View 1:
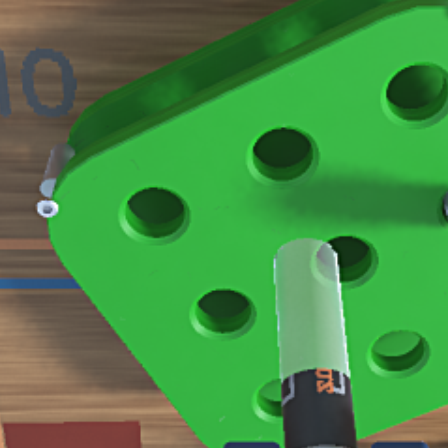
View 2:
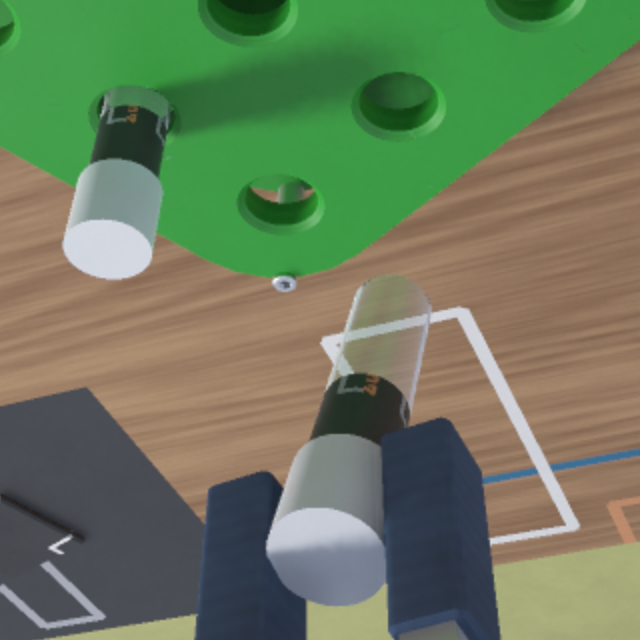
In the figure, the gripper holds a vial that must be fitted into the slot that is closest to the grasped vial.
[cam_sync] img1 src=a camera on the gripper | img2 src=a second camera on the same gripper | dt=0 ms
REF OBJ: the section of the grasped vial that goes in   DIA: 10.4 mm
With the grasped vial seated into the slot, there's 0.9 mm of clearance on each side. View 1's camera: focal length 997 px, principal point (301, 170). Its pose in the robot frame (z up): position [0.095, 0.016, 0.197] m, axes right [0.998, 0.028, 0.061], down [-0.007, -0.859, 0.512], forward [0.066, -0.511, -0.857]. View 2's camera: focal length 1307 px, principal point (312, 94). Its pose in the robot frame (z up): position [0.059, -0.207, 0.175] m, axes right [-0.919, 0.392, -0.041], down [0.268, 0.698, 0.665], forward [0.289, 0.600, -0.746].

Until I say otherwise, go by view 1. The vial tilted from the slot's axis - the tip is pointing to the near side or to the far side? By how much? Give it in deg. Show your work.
Tip at (304, 254)
30 mm back along its center line: (319, 426)
If it were straight, that would be at (318, 381)
The difference has a component of 54.6 px to the far side
At about 5.18 px/mm, that's 54.6 / 5.18 = 10.5 mm
Its rear end leans asin(10.5 / 30) = 20° that way, so its tip points to the near side
So: Near side, 20 degrees

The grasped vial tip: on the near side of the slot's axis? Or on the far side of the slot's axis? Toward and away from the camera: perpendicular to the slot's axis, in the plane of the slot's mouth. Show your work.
View 1: tip at (304, 254), slot at (282, 157)
View 2: tip at (393, 304), slot at (398, 107)
Let g be the gap along the axis, d the offset away from view 1's camera, and s the offset to the right in view 1
s ≈ 2.2 mm
In view 1 it looks 16.2 mm out along the axis: 0.5 g + 0.86 d - 0.01 s = 16.2
In view 2 it looks 26.3 mm out along the axis: 0.67 g - 0.67 d + 0.33 s = 26.3
Solving: g = 36.1 mm, d = -2.1 mm
So: Near side

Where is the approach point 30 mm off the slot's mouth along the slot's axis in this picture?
(290, 246)

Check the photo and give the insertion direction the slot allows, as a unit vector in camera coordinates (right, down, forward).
[-0.06, -0.51, 0.86]

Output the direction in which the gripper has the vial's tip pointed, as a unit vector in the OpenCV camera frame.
[-0.07, -0.78, 0.62]

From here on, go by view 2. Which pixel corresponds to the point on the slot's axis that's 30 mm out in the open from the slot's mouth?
(400, 256)

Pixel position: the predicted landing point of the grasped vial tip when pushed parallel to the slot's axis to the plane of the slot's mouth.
(392, 121)

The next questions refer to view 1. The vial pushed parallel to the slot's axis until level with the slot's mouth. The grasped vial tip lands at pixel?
(293, 147)
